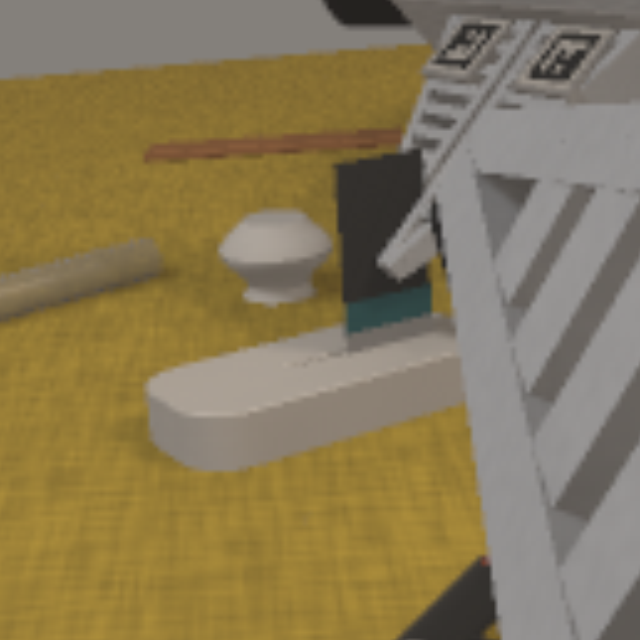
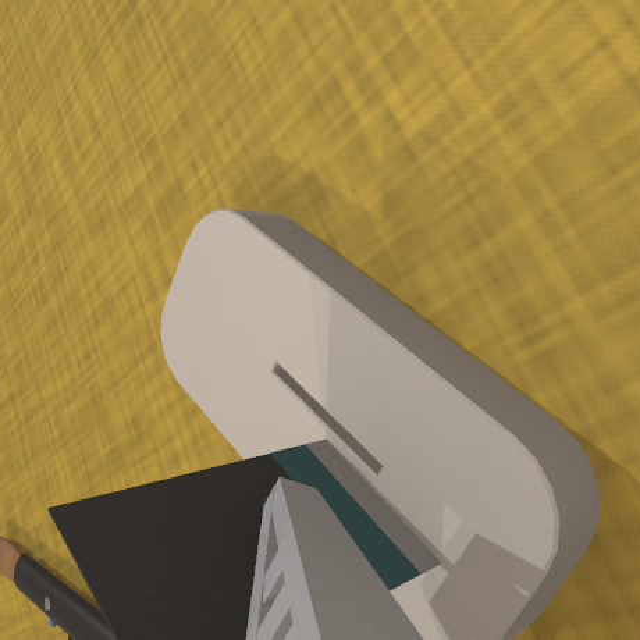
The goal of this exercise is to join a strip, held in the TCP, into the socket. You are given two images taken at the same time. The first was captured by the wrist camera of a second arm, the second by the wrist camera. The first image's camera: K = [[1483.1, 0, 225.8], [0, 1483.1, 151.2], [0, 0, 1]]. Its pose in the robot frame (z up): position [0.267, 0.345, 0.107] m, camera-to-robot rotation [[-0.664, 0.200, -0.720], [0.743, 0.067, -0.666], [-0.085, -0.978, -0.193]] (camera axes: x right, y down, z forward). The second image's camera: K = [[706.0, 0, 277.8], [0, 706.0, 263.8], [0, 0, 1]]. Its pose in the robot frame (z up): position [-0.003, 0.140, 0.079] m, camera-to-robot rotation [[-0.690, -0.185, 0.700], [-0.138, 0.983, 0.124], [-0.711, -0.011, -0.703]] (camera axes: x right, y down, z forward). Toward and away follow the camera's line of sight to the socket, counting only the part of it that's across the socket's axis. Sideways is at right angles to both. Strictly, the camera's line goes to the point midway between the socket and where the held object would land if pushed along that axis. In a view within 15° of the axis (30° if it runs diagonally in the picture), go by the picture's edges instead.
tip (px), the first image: (391, 342)
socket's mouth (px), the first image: (332, 354)
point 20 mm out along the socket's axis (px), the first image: (324, 255)
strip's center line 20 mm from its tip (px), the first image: (384, 245)
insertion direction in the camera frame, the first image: [0.08, 0.98, 0.19]
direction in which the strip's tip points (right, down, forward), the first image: [0.08, 0.98, 0.19]
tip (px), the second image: (378, 497)
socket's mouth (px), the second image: (322, 415)
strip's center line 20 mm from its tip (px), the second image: (255, 542)
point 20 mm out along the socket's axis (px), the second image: (199, 441)
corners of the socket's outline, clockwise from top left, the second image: (275, 362), (381, 466), (376, 475), (271, 371)
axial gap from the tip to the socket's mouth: 0.1 mm
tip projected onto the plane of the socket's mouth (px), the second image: (379, 497)
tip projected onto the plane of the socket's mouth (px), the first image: (391, 343)
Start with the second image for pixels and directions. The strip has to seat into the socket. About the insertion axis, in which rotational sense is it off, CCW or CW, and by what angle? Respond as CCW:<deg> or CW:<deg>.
CW:2
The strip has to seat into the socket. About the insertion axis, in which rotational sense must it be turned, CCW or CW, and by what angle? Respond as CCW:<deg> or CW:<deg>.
CCW:2
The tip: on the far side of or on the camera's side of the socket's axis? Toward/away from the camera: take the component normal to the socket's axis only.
camera's side
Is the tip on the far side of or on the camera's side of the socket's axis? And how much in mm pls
5.4 mm to the camera's side
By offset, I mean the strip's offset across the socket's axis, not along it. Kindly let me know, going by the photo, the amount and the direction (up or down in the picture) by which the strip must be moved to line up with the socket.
Up, 11.2 mm
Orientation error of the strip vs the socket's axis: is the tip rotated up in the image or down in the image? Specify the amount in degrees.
0 degrees
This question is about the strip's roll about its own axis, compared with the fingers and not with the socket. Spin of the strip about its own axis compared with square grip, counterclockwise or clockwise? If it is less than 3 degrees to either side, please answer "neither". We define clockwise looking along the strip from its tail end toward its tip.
neither
